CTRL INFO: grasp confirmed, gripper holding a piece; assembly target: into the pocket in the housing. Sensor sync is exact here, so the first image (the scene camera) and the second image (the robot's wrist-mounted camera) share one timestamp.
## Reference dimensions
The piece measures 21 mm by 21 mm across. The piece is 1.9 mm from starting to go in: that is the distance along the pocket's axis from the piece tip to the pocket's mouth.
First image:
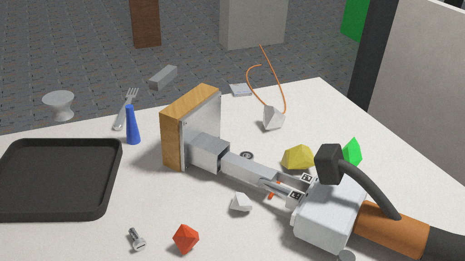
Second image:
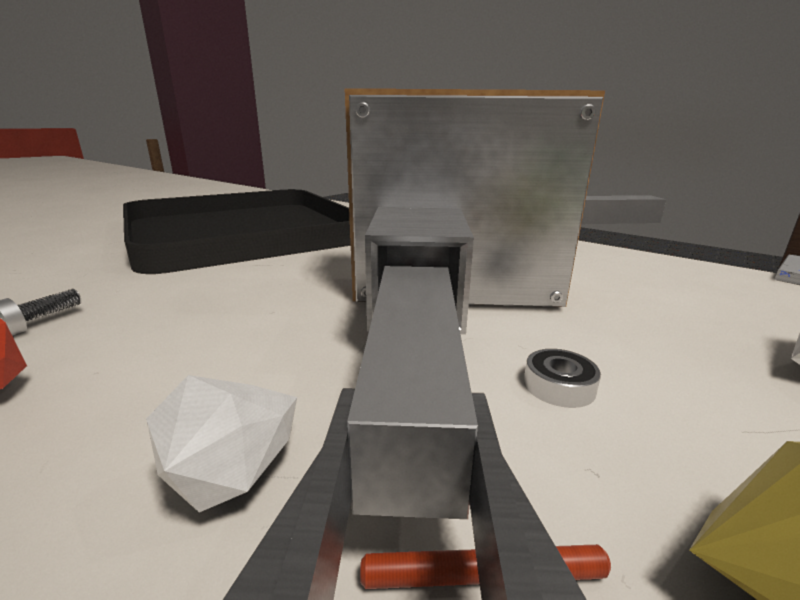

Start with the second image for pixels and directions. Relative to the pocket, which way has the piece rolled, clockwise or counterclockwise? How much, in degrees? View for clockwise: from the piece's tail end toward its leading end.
0.0 degrees
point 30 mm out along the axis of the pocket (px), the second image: (417, 326)
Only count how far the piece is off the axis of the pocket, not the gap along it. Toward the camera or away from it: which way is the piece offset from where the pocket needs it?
Away
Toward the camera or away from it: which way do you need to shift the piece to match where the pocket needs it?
Toward
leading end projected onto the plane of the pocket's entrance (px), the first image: (223, 160)
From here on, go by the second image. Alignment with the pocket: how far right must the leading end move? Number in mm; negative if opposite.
0.7
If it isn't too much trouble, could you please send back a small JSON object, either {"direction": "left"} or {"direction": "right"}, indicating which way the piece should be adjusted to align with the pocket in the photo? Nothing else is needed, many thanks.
{"direction": "right"}
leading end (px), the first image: (224, 160)
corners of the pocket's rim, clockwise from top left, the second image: (376, 246), (461, 248), (455, 324), (377, 322)
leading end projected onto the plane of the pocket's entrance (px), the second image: (415, 293)
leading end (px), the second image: (415, 295)
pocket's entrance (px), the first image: (223, 158)
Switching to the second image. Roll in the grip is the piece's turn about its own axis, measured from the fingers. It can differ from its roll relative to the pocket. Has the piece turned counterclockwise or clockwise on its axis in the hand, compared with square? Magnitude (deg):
0.0 degrees
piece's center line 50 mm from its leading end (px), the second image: (413, 377)
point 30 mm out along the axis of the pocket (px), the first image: (241, 165)
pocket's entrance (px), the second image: (417, 287)
